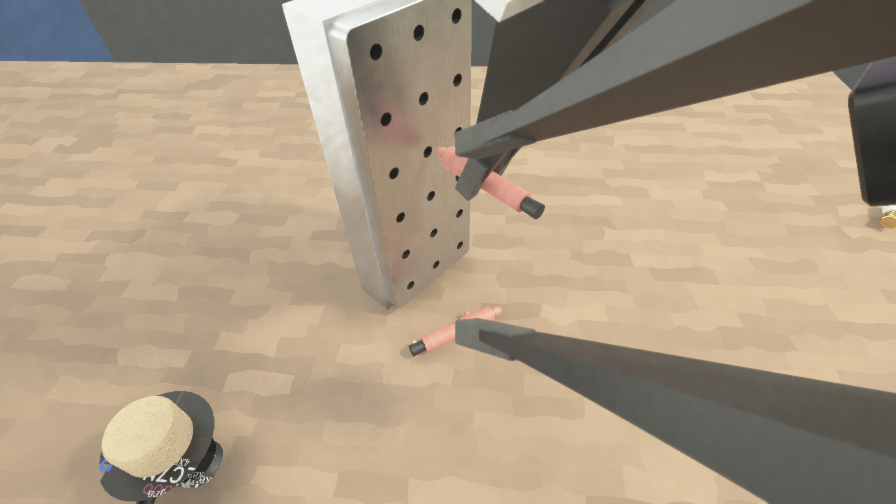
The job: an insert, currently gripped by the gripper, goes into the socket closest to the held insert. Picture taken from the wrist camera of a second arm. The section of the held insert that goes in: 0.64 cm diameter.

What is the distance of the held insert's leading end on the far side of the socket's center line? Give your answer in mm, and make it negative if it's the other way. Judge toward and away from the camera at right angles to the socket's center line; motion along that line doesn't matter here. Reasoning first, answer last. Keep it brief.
Tip at (438, 150), socket at (427, 151)
Gap along the axis ≈ 8.3 mm
Pushed straight in, it lands at (428, 145)
Its miss has a component of 2.6 px toward the camera
Scale that way ≈ 1.06 px/mm
Offset = 2.6 / 1.06 = 2.5 mm
=> -2.5
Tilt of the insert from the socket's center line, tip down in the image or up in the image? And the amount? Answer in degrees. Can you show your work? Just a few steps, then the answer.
Tip at (438, 150)
50 mm back along its center line: (504, 191)
If it were straight, that would be at (508, 187)
The difference has a component of 4.6 px down in the image
At about 1.98 px/mm, that's 4.6 / 1.98 = 2.3 mm
Its rear end leans asin(2.3 / 50) = 3° that way, so its tip points up in the image
=> 3° up
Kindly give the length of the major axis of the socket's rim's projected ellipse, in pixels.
13
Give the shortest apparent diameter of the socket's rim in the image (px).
8
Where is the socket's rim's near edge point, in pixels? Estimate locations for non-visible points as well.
(424, 150)
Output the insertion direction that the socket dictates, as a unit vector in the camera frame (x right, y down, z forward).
[-0.73, -0.49, 0.48]
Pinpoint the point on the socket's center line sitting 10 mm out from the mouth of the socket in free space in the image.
(440, 158)
